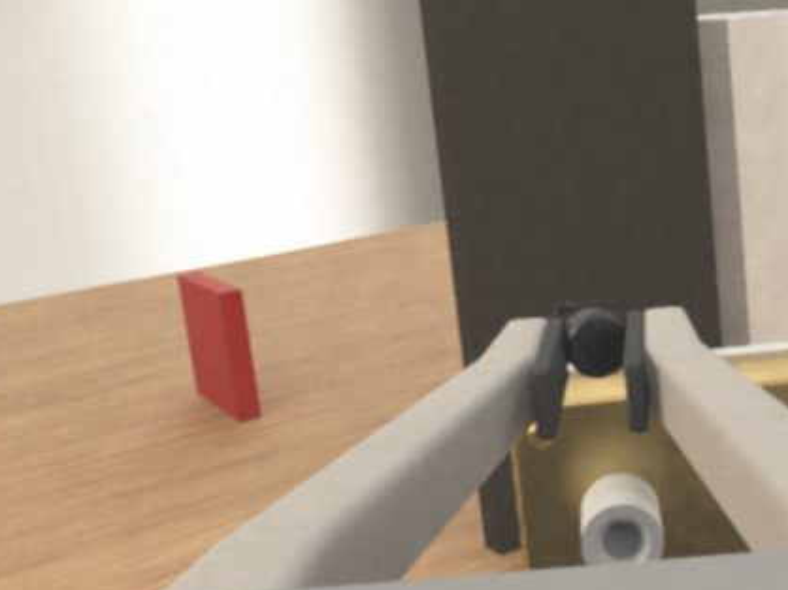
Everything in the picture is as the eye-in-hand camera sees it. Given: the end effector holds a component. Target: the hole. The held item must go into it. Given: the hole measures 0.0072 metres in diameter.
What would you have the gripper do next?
Tilt the component's rear end 10.5 deg left and 5.2 deg away from the camera, pivoting on its tip. Move the component 7.6 mm right and 41.5 mm away from the camera. Then push it straight in.
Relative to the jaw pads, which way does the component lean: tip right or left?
Left
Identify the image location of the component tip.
(570, 320)
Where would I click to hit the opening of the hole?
(622, 543)
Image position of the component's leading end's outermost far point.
(571, 338)
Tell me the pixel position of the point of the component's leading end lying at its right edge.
(588, 319)
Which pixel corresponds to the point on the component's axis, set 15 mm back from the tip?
(587, 335)
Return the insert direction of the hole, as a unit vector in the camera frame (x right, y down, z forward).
[-0.07, -0.20, 0.98]
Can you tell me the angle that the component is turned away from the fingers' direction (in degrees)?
15.2
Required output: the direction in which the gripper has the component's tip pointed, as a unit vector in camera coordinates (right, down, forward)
[-0.25, -0.10, 0.96]
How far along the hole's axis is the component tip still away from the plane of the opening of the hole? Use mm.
7.7 mm
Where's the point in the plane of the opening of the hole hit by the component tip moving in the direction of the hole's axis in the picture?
(571, 308)
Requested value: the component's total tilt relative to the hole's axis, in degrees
11.7
